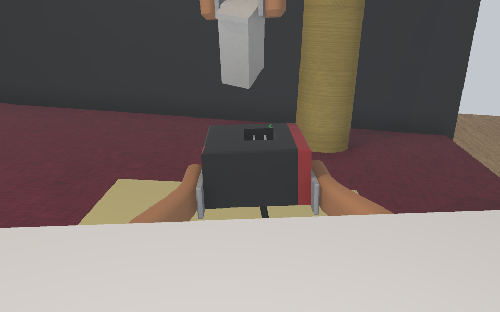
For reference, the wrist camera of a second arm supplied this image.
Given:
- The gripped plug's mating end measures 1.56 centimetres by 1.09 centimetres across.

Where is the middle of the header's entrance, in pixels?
[259, 134]

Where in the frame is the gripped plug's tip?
[243, 75]

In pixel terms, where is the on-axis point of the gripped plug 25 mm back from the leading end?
[241, 13]

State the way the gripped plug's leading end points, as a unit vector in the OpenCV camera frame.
[0.01, 0.71, 0.70]

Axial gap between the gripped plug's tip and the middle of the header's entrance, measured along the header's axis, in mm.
19.5 mm

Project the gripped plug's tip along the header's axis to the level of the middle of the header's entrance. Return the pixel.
[244, 125]

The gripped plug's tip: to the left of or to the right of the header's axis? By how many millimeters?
left, 5.4 mm

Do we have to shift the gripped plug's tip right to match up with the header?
yes

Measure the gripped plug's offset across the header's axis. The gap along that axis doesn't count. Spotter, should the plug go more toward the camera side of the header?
Yes

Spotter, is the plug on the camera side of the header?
No

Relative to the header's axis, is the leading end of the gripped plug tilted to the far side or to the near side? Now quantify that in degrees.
far side, 26.9°

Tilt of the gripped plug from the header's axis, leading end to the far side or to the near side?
far side

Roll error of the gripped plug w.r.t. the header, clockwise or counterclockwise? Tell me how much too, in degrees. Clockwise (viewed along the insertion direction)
clockwise, 23.0°

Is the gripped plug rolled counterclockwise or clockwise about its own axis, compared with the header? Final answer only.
clockwise

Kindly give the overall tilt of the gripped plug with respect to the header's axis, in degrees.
26.9°
